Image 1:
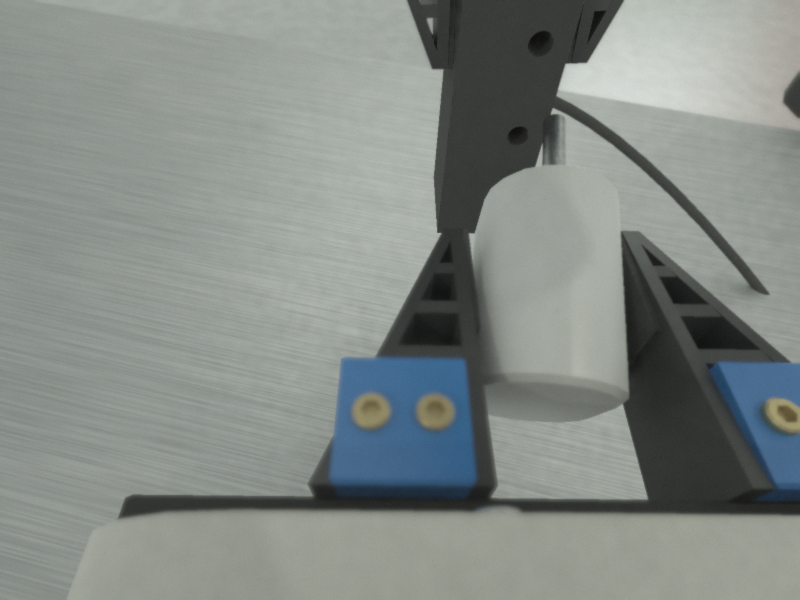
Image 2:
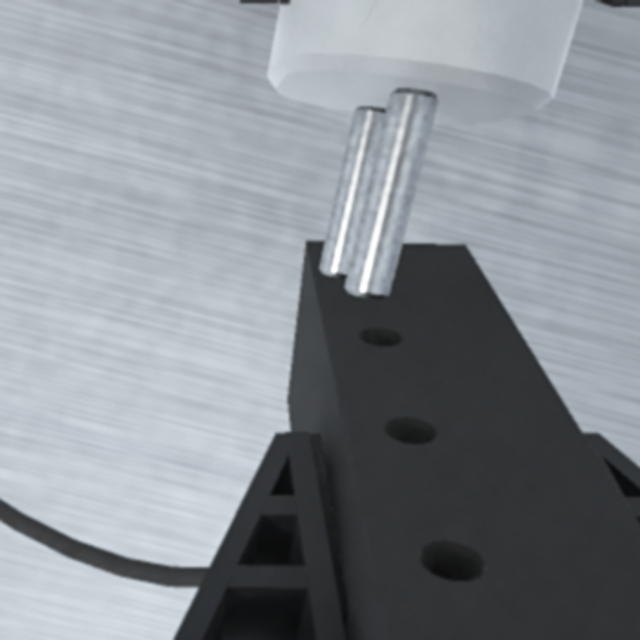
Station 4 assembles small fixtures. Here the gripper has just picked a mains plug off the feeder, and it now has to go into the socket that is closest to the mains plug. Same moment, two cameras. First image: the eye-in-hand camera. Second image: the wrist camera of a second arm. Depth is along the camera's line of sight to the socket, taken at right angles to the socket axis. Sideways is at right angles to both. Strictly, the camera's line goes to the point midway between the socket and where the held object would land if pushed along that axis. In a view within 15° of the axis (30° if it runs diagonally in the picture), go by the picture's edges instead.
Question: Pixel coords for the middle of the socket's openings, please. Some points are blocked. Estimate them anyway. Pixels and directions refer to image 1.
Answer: (509, 170)

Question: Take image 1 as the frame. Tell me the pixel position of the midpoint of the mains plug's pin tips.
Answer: (541, 151)

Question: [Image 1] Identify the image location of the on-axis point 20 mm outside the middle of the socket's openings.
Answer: (522, 226)

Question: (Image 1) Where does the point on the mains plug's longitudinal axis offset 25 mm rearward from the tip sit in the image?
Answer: (538, 250)

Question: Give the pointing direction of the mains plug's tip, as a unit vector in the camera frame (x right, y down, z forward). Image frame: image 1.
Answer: [0.13, -0.92, 0.38]

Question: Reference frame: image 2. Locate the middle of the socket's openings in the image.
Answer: (369, 302)

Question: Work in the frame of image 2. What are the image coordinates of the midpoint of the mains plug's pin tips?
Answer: (349, 284)

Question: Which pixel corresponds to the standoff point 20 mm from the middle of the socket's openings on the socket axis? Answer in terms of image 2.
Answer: (401, 120)

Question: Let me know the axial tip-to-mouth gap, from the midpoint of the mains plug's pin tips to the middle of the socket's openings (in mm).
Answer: 5.8

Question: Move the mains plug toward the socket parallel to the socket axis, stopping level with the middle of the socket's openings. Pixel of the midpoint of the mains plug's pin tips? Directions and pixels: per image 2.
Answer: (341, 335)

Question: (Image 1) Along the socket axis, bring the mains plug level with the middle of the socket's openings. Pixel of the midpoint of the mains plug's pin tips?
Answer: (536, 136)

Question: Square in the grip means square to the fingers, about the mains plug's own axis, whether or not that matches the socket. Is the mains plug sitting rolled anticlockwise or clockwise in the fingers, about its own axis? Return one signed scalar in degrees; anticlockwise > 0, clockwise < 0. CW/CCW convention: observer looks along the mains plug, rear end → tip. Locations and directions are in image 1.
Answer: 1.0

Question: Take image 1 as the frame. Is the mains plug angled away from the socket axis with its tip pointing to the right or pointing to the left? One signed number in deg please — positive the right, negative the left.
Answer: 13.0

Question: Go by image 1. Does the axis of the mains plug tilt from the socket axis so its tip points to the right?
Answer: yes

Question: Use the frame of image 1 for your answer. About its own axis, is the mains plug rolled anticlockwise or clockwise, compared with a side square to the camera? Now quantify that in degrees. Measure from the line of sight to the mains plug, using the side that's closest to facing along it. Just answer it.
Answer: 14.7 deg clockwise

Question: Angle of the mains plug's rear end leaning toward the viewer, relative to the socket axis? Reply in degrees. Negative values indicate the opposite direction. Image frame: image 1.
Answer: -11.2

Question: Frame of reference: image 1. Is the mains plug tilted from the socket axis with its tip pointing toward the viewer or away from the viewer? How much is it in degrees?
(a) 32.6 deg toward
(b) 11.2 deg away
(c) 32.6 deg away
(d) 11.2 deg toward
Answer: d

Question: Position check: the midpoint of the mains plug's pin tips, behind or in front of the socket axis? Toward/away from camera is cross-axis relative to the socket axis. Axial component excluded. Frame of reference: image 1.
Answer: in front

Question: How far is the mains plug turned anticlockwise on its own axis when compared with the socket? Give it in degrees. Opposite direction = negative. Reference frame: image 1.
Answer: 0.0
